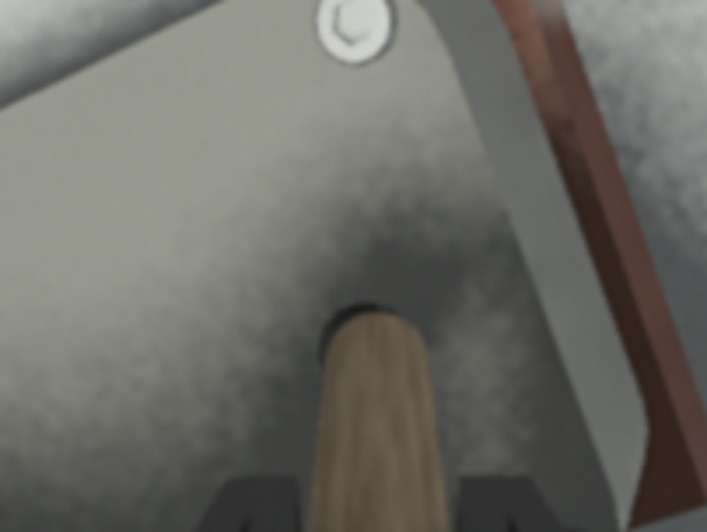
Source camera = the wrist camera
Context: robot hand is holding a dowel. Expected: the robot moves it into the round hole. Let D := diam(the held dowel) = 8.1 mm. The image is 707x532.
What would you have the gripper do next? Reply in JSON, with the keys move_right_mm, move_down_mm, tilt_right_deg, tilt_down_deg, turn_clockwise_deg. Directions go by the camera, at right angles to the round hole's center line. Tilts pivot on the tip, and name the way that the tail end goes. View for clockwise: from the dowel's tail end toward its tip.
{"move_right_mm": -2.7, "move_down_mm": 1.1, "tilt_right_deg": -13, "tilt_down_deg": -1, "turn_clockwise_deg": 0}
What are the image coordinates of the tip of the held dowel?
(377, 364)
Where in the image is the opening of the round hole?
(367, 353)
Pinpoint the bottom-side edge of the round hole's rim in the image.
(367, 403)
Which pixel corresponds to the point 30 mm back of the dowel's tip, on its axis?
(378, 496)
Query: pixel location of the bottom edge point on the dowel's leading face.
(377, 414)
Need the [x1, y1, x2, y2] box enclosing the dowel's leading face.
[325, 313, 429, 414]
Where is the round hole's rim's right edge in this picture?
(417, 356)
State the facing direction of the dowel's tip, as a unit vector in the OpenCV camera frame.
[0.00, -0.44, 0.90]
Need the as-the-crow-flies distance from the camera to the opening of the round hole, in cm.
13.1 cm
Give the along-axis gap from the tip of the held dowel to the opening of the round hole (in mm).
8 mm
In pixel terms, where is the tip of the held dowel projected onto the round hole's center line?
(344, 376)
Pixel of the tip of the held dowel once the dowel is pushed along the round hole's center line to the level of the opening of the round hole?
(398, 341)
